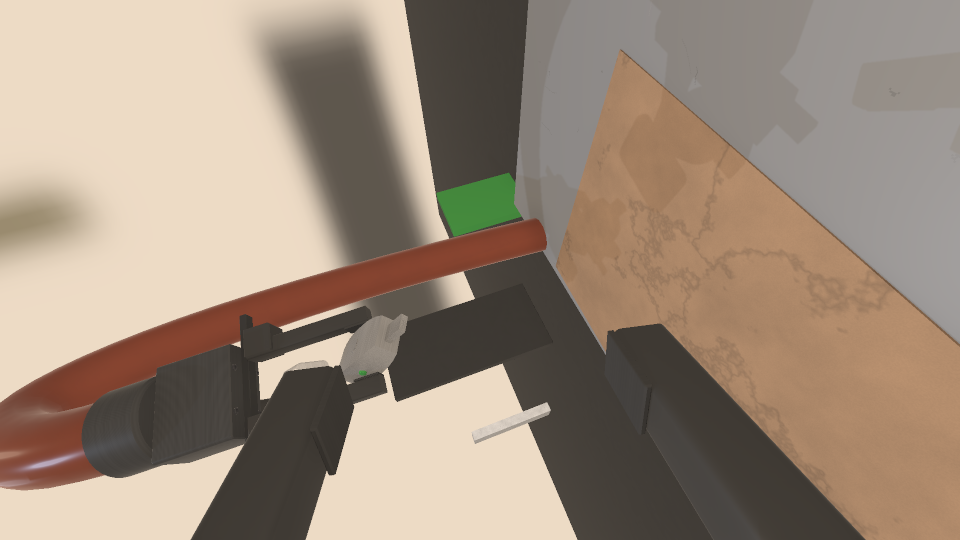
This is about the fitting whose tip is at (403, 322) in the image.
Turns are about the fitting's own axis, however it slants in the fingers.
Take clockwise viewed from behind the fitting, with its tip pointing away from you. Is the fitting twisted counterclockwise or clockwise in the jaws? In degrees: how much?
Counterclockwise, 26 degrees
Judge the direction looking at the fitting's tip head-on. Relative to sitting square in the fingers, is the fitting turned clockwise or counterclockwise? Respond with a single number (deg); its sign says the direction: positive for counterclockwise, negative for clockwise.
-26
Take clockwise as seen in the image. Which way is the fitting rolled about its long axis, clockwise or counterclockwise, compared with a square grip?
Clockwise
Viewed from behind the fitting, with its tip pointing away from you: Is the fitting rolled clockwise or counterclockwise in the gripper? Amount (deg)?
Counterclockwise, 26 degrees
